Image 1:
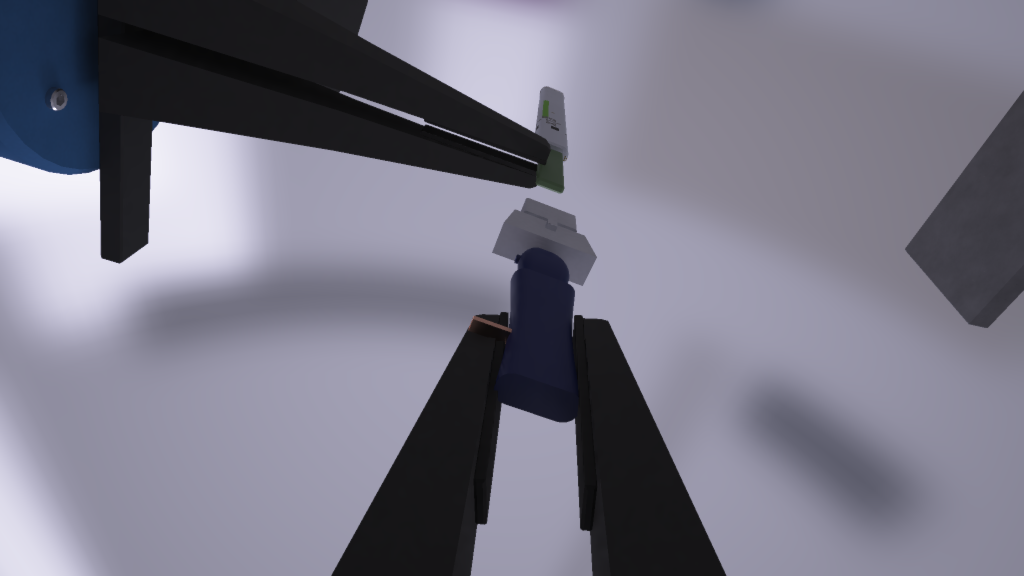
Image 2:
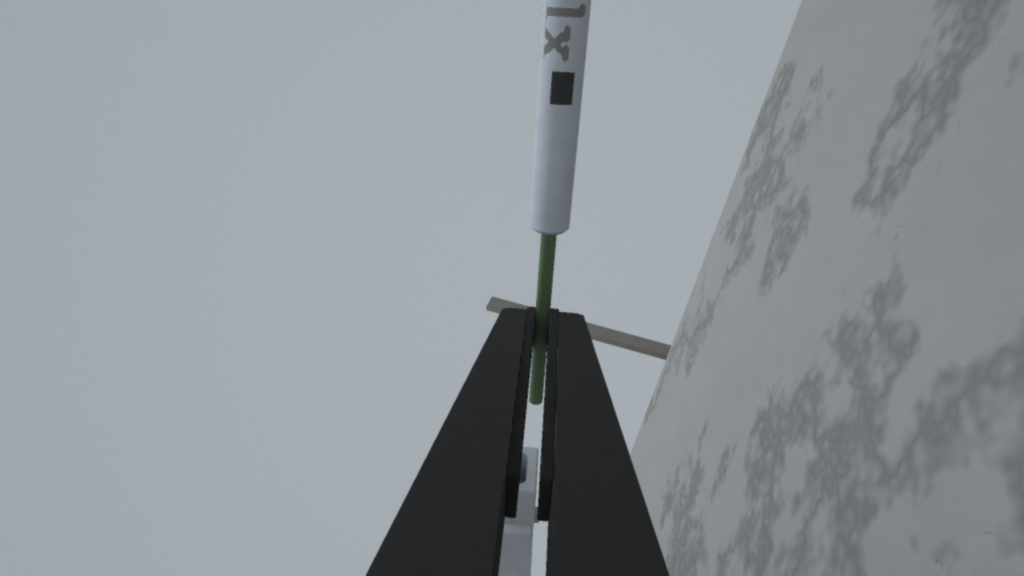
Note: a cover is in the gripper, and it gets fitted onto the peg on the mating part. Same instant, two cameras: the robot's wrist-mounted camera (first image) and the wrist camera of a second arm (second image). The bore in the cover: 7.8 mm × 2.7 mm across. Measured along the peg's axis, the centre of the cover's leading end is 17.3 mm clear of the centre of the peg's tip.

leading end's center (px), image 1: (545, 219)
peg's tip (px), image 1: (550, 186)
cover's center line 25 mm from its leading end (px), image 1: (543, 269)
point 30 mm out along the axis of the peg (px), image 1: (548, 234)
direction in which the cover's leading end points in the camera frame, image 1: [0.07, -0.47, 0.88]
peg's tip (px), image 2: (536, 393)
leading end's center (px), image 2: (519, 467)
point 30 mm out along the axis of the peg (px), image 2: (526, 516)
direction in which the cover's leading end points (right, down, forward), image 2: [0.03, -0.89, -0.45]
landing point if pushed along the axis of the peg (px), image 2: (524, 392)
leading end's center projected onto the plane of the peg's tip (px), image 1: (546, 193)

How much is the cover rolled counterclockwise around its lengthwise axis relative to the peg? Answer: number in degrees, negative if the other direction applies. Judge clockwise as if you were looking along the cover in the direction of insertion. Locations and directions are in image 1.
-1

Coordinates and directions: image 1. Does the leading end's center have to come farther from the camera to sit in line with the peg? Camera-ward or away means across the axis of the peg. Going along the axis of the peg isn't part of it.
no

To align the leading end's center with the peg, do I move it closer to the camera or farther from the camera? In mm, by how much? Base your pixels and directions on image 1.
2 mm closer

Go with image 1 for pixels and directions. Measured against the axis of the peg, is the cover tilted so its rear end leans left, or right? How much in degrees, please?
0 deg

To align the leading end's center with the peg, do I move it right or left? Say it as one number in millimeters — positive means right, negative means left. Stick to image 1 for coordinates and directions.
+1

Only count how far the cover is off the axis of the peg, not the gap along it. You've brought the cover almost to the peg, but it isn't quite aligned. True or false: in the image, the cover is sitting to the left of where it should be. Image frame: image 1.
True

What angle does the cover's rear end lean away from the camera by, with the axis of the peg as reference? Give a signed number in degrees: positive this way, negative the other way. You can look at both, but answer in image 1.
-1

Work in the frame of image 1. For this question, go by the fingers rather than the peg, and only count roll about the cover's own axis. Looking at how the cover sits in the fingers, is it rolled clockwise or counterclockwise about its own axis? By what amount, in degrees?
20 deg clockwise

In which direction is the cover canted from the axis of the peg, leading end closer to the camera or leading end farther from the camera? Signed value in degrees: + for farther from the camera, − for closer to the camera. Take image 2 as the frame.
0
